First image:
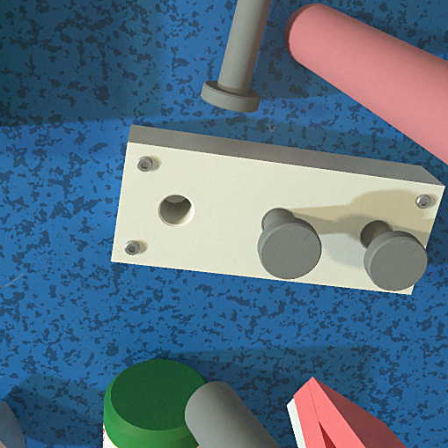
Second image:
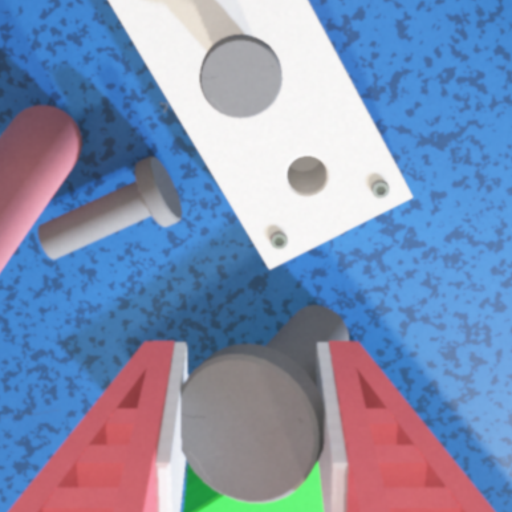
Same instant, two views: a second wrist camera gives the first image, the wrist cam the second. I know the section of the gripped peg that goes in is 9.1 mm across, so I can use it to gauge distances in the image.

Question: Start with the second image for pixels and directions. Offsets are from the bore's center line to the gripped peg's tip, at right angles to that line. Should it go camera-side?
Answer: No.

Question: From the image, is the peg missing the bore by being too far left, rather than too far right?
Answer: Yes

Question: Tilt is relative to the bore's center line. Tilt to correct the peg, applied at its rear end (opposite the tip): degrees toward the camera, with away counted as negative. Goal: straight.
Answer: -14°

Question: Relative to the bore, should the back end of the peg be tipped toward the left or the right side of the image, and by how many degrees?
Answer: Toward the right side, 17 degrees
